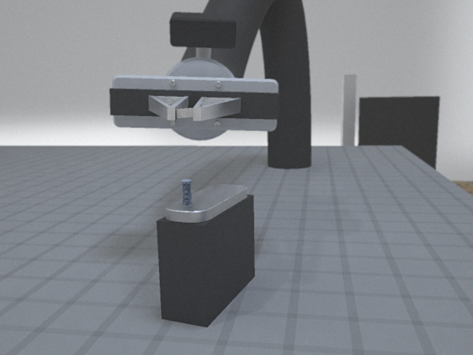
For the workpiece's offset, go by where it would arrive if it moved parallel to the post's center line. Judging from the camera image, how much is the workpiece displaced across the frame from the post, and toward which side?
1 mm toward the right
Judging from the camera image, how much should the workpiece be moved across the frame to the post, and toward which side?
1 mm toward the left
